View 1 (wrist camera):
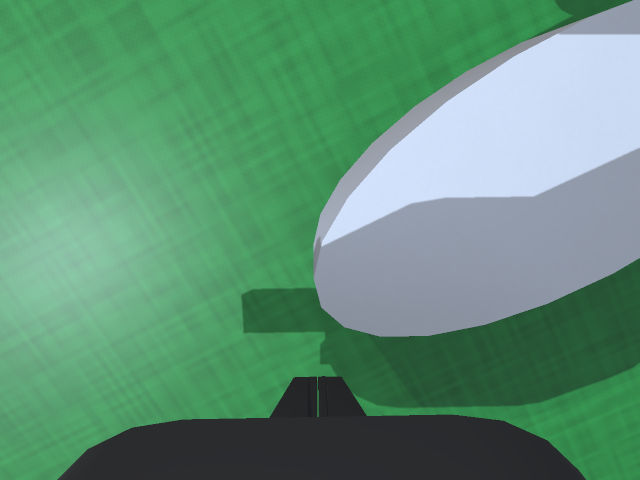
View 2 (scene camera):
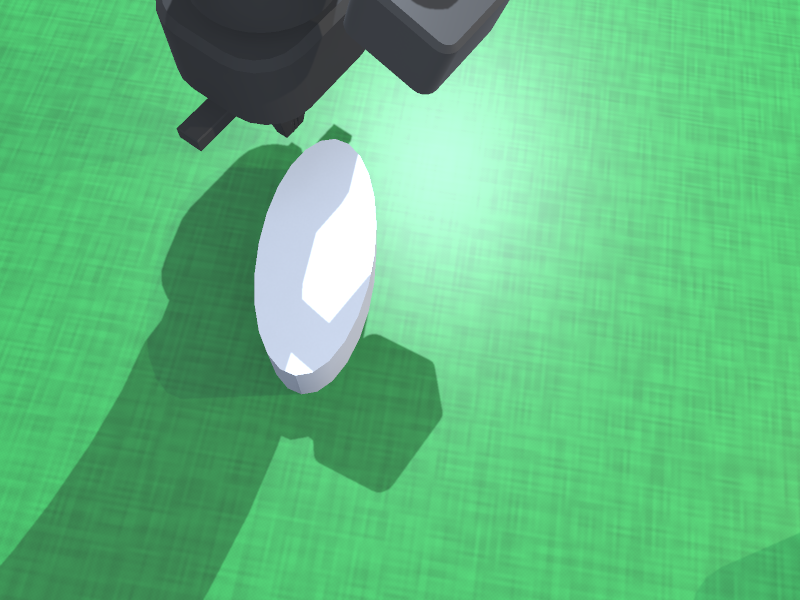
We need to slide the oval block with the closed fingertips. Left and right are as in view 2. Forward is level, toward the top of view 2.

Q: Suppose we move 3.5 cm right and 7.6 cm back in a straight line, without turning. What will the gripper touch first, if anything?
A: The oval block
